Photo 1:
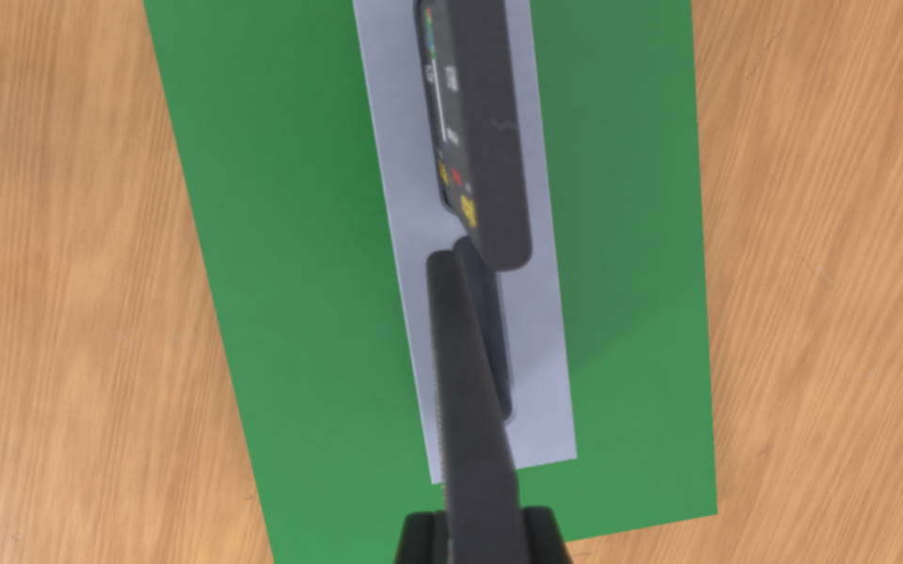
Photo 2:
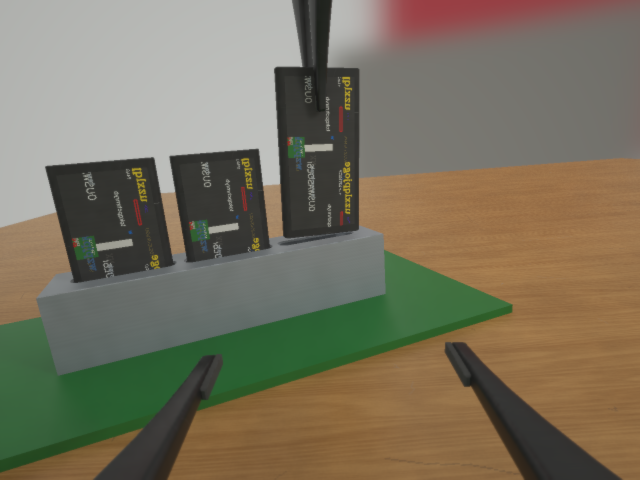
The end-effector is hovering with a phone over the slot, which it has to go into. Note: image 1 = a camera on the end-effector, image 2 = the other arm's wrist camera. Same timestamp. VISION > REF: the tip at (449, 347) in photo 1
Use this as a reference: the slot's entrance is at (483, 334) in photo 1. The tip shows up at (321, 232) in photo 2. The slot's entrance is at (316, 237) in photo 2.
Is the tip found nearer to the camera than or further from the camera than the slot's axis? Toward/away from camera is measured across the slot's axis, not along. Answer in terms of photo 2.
nearer
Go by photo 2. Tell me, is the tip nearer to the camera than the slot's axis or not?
yes
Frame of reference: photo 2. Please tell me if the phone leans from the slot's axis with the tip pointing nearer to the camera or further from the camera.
further
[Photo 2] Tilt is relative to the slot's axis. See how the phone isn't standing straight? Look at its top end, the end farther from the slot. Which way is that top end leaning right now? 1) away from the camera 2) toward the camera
2
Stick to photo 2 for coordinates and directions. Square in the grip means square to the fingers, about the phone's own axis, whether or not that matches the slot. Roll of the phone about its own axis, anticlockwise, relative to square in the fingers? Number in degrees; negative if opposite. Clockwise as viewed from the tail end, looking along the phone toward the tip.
0
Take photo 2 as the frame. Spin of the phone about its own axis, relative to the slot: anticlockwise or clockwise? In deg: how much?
4° clockwise
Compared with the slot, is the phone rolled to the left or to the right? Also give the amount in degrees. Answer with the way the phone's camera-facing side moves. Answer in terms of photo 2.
4° left
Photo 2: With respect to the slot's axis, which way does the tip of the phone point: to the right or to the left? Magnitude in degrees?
3° left
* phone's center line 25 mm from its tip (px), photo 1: (455, 390)
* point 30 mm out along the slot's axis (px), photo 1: (503, 378)
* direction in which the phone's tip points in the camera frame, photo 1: [-0.06, -0.31, 0.95]
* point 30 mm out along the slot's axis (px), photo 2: (313, 193)
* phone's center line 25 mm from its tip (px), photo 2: (320, 194)
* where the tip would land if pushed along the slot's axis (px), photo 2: (322, 240)
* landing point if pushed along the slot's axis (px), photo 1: (447, 340)
